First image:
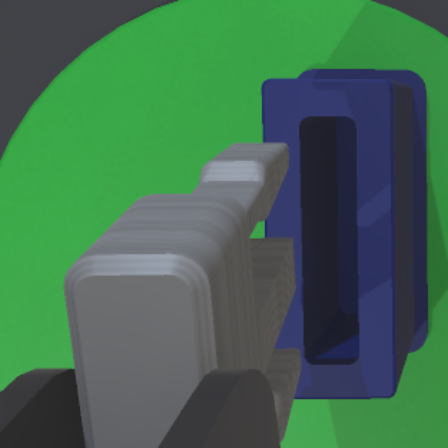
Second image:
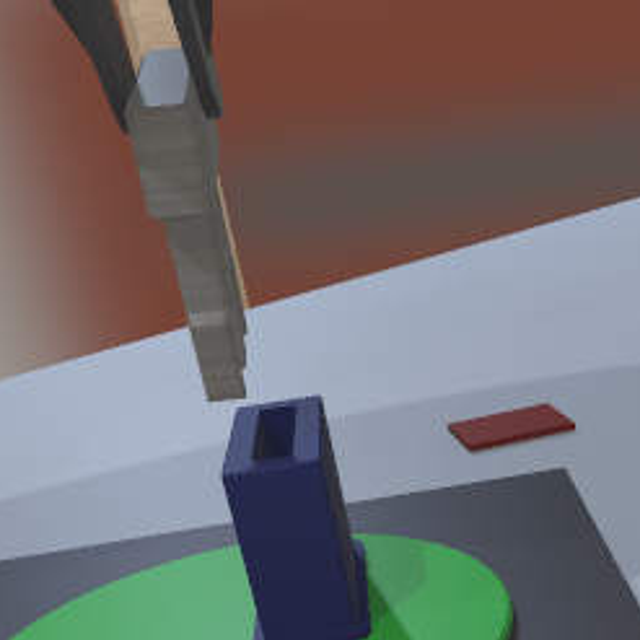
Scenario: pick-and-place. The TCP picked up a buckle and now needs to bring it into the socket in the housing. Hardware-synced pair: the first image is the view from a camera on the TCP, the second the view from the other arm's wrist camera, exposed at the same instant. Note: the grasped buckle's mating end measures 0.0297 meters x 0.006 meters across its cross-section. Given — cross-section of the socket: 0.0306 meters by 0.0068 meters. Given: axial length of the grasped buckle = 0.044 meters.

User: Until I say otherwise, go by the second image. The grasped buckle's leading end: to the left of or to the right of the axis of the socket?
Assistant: left

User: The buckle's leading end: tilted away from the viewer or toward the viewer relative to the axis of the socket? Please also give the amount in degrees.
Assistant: 11.6 degrees away

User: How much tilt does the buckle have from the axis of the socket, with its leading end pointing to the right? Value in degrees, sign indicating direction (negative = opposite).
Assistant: -1.4
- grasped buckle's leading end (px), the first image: (267, 262)
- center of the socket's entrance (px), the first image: (329, 242)
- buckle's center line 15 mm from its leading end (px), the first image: (240, 319)
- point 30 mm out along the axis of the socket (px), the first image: (276, 290)
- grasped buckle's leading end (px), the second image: (228, 363)
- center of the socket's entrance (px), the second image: (274, 431)
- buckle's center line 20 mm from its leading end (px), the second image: (201, 242)
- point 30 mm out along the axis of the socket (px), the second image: (231, 247)
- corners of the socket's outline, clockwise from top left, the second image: (259, 410), (296, 404), (292, 455), (250, 462)
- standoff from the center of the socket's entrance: 12.3 mm
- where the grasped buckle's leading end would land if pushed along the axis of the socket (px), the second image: (246, 436)
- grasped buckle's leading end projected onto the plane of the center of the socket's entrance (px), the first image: (290, 245)
